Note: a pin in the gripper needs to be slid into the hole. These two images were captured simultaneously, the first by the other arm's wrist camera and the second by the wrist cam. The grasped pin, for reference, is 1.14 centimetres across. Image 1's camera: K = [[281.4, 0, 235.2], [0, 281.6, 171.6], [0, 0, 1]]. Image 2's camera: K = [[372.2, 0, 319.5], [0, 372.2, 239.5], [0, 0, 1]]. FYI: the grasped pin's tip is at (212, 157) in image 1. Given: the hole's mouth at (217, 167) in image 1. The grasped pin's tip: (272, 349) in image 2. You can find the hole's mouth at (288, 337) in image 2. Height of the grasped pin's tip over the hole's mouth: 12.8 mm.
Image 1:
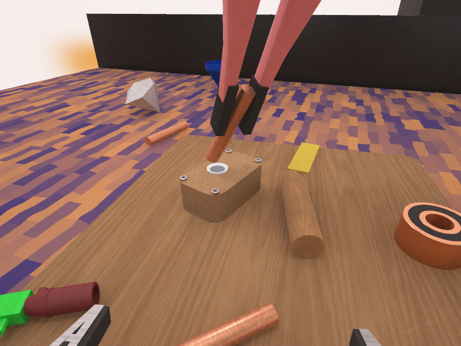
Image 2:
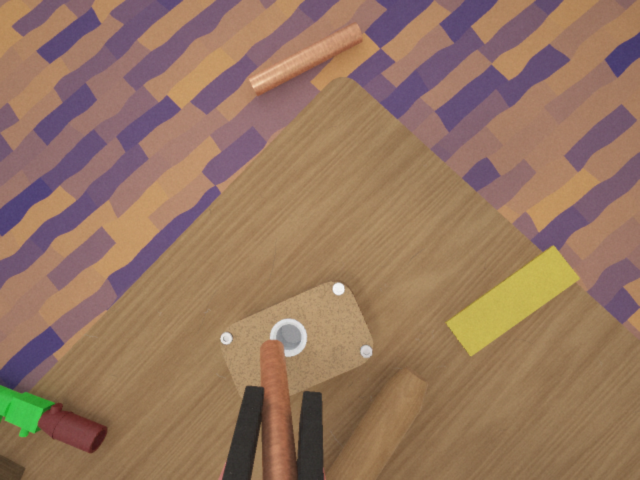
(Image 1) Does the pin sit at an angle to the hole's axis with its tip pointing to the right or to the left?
Left
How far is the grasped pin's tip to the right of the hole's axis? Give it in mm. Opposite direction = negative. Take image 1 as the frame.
-4.0
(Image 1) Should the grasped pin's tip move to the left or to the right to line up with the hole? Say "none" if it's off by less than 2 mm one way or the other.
Right
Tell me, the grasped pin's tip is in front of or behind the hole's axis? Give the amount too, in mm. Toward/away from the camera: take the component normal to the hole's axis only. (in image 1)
5.1 mm in front
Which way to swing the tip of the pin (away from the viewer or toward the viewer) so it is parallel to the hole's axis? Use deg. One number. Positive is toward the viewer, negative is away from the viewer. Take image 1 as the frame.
19
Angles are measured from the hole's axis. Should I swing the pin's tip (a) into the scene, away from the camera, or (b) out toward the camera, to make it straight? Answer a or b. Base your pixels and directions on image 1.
b
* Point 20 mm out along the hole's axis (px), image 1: (216, 147)
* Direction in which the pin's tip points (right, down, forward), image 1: [-0.41, 0.62, 0.67]
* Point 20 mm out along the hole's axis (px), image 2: (281, 346)
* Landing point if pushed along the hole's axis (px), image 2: (276, 343)
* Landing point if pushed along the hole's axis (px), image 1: (212, 170)
